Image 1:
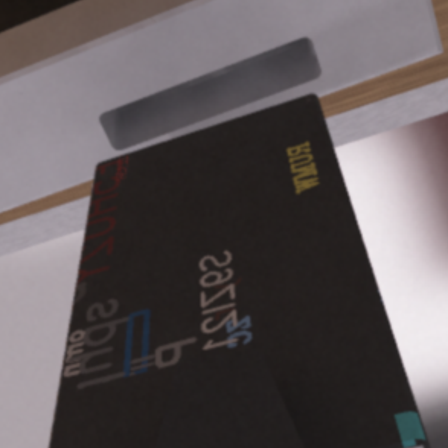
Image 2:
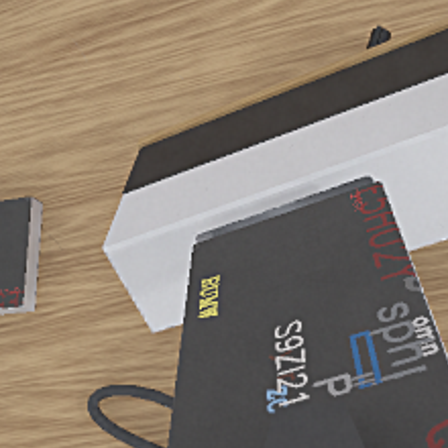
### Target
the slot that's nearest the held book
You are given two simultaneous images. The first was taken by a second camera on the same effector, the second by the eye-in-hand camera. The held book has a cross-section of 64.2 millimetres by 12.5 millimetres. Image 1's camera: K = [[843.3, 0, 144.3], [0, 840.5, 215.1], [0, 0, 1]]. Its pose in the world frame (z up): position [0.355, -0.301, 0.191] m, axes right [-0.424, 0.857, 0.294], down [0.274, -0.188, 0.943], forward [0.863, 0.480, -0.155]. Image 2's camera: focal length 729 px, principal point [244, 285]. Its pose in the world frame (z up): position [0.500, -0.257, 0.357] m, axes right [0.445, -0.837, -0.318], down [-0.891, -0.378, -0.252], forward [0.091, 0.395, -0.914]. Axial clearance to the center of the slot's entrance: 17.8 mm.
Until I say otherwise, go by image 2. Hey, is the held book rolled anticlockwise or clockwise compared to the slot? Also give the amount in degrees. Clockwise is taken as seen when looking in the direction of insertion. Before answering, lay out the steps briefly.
Across its tip, its midline runs from [199, 259] to [385, 196]
Matched to the slot, that would run from [200, 261] to [385, 194]
So it's rolled about 1° clockwise
Final answer: 1° clockwise

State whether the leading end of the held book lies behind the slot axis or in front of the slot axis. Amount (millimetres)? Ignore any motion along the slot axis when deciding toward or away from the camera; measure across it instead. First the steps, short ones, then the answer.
Image 2: tip at [289, 228], slot at [286, 222]
Image 1: tip at [209, 146], slot at [208, 96]
Let g be the gap along the axis, d the offset away from image 2's camera, and s the offset to the right in image 2
s ≈ 1.1 mm
In image 2 it looks 2.1 mm out along the axis: 0.48 g + 0.88 d = 2.1
In image 1 it looks 13.8 mm out along the axis: 0.42 g - 0.9 d - 0.11 s = 13.8
Solving: g = 17.6 mm, d = -7.2 mm
Final answer: 7.2 mm in front

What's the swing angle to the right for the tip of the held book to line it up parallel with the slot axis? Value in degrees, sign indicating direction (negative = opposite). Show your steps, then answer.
Tip at [289, 228]
50 mm back along its center line: [299, 317]
If it were straight, that would be at [292, 320]
The difference has a component of 6.7 px to the right
At about 3.79 px/mm, that's 6.7 / 3.79 = 1.8 mm
Its back end leans asin(1.8 / 50) = 2° that way, so its tip points to the left
Final answer: 2
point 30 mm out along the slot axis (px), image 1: [215, 143]
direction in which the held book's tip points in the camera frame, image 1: [0.03, -0.55, 0.84]
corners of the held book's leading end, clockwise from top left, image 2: [192, 245], [380, 180], [390, 211], [205, 272]
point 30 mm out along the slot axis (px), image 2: [287, 267]
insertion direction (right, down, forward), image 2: [0.04, -0.55, 0.84]
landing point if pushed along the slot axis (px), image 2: [289, 203]
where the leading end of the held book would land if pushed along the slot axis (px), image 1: [205, 118]

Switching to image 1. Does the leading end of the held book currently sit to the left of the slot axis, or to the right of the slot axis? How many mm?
1.9 mm left

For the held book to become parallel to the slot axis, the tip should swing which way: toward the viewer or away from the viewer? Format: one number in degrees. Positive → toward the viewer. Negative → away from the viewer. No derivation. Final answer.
0
